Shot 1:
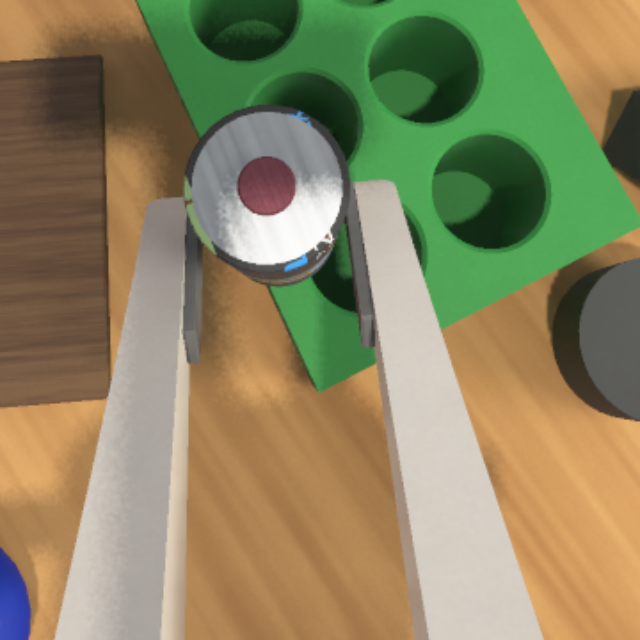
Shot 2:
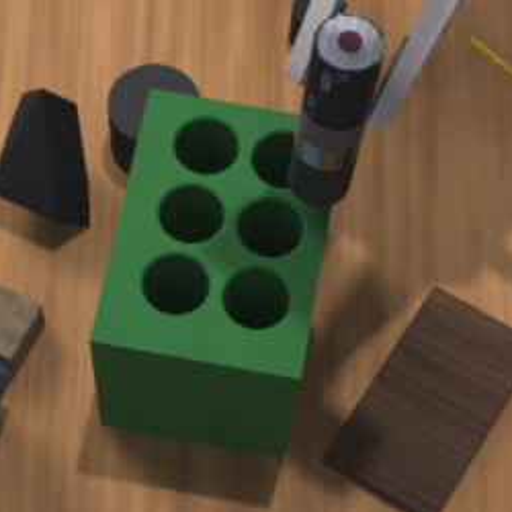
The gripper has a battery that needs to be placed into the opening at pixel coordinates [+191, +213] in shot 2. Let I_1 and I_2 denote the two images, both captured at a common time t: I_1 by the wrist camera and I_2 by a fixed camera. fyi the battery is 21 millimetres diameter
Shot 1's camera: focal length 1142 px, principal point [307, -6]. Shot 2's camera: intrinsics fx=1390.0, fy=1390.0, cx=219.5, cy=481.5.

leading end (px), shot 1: [278, 228]
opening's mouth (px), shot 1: [424, 67]
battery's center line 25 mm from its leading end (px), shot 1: [275, 216]
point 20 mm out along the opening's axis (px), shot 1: [436, 40]
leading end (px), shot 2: [318, 180]
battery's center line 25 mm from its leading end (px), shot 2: [328, 136]
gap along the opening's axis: 7.1 mm
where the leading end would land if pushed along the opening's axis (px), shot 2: [316, 192]
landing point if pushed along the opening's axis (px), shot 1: [279, 232]
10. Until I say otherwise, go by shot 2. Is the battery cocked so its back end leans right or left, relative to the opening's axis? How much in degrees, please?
2° right
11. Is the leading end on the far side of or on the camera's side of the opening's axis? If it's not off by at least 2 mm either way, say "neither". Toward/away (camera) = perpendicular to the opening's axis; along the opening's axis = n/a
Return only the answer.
far side
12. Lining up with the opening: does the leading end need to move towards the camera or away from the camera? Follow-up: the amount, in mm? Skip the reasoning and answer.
12.8 mm towards
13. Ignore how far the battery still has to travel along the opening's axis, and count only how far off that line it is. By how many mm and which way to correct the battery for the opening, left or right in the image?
41.2 mm left
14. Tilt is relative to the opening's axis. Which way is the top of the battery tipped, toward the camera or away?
away
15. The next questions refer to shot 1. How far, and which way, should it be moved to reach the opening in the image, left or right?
28.6 mm right
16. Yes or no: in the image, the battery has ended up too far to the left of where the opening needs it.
Yes
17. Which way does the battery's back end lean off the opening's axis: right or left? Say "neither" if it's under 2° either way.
neither
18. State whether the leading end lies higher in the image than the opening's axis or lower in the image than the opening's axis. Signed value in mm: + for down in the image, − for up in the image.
32.3
